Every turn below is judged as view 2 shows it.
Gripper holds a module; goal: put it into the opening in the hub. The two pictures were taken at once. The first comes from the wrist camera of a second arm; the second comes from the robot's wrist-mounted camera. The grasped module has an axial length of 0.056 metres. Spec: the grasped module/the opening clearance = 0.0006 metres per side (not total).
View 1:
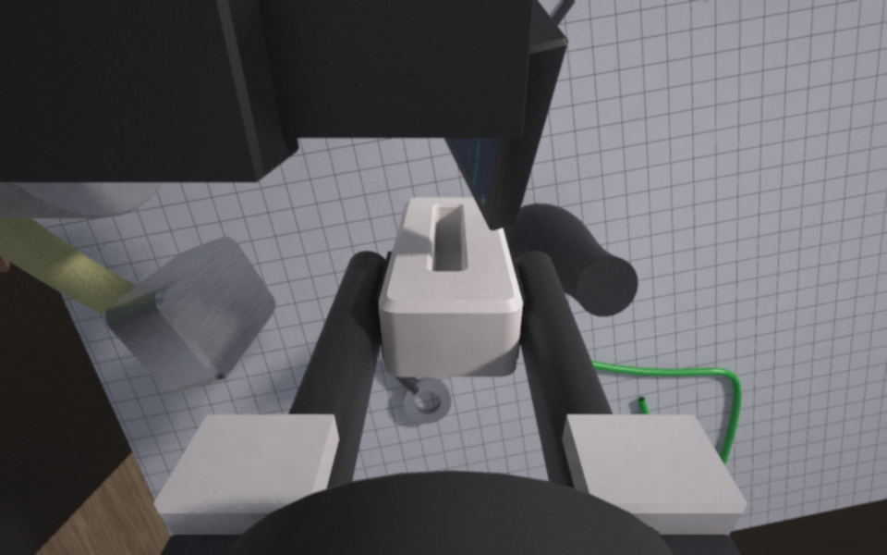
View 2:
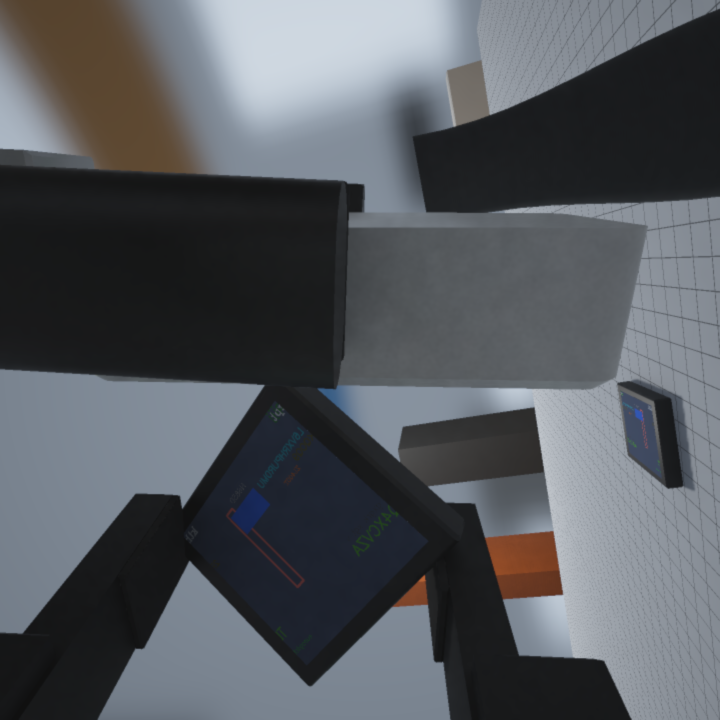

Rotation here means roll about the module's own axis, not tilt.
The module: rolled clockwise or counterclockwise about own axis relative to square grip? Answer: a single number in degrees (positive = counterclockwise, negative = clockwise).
-22

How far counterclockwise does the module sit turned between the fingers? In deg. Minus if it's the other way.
-22
